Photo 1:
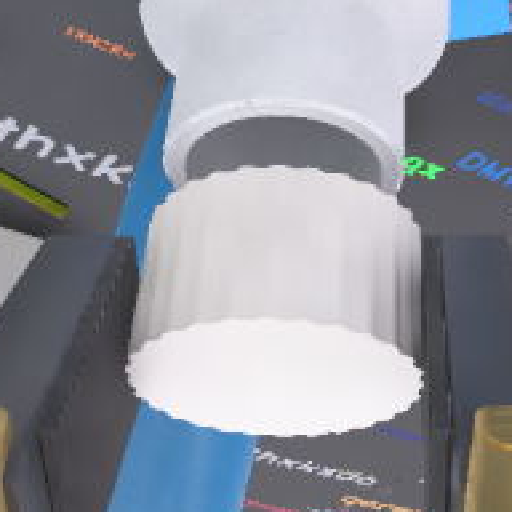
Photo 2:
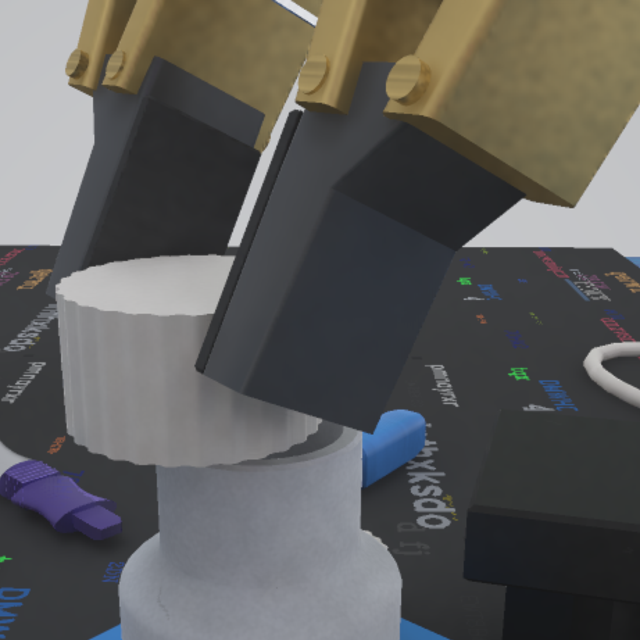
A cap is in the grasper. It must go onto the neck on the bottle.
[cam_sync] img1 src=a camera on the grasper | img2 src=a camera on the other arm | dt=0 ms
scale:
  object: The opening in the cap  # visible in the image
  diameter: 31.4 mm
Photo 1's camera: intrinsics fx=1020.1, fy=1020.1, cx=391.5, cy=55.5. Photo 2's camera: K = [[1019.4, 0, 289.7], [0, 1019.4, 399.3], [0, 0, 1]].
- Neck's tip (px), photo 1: (284, 174)
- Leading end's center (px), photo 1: (286, 240)
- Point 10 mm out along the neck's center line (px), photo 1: (278, 244)
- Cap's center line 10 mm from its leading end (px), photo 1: (281, 310)
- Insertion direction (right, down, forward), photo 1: [0.00, -0.77, 0.64]
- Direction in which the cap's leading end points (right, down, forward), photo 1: [0.00, -0.77, 0.64]
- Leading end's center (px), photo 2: (195, 417)
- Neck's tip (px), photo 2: (258, 426)
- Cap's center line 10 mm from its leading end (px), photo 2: (193, 349)
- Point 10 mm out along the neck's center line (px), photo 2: (258, 361)
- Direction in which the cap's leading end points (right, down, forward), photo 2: [0.00, 0.94, 0.34]
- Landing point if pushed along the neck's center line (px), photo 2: (196, 440)
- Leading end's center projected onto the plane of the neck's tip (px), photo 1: (288, 216)

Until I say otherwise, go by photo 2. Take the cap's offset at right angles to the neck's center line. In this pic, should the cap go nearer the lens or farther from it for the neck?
Farther

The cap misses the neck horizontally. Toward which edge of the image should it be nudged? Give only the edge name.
right

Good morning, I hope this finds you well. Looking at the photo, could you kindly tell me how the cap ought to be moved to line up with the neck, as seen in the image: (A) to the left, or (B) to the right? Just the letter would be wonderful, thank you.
B
